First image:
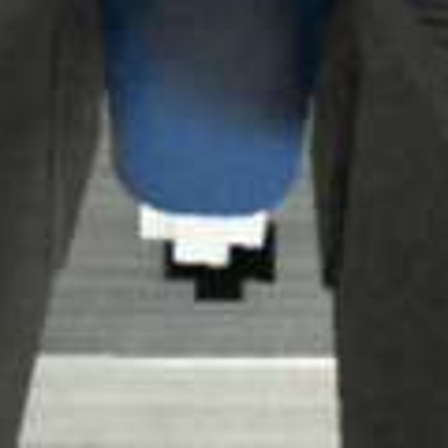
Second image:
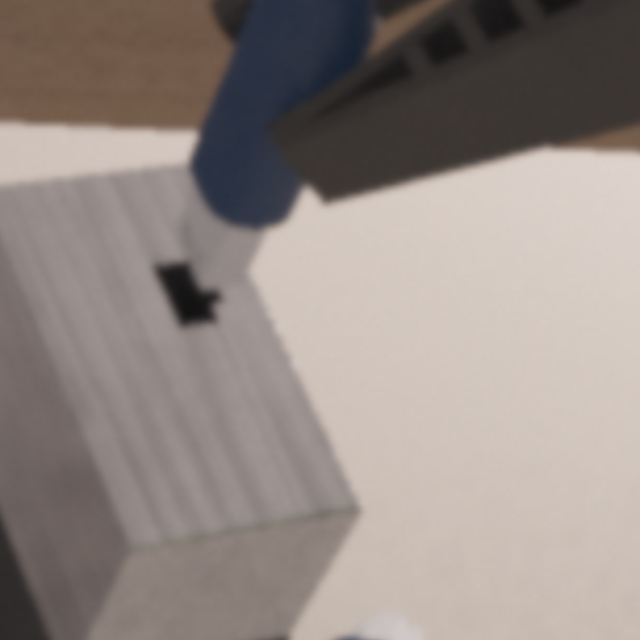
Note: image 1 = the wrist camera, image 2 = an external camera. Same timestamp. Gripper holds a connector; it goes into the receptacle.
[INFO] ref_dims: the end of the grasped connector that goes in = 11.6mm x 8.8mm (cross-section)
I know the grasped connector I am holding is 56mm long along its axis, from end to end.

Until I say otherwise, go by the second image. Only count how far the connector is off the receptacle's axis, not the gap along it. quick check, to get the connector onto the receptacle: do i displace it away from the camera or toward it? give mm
away from the camera, 1.2 mm

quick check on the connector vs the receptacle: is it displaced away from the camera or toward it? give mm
toward the camera, 1.2 mm

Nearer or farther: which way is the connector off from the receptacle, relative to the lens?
Nearer

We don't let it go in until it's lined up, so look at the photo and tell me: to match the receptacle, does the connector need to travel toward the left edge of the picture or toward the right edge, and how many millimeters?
Toward the left edge, 0.8 mm

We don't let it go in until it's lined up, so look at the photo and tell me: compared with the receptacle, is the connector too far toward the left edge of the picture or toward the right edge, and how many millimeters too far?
Toward the right edge, 0.8 mm

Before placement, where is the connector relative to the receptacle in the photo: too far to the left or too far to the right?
It's too far to the right.

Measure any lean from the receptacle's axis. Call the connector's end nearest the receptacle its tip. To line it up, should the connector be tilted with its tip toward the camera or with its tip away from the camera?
Tilt it 3° with its tip away from the camera.
